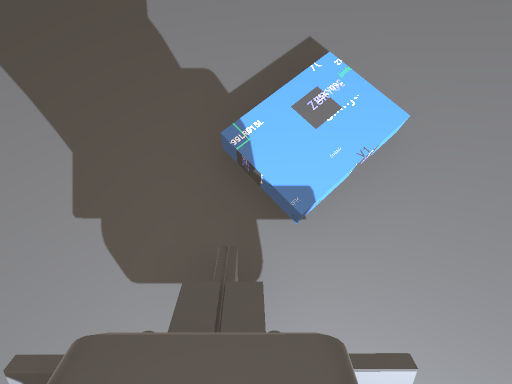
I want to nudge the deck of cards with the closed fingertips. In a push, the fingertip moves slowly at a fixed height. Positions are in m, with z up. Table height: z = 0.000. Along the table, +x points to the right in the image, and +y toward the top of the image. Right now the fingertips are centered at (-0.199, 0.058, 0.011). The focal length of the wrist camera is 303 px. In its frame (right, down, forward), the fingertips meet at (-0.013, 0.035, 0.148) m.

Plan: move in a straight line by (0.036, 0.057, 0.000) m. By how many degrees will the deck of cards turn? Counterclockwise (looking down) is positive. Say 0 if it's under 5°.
0
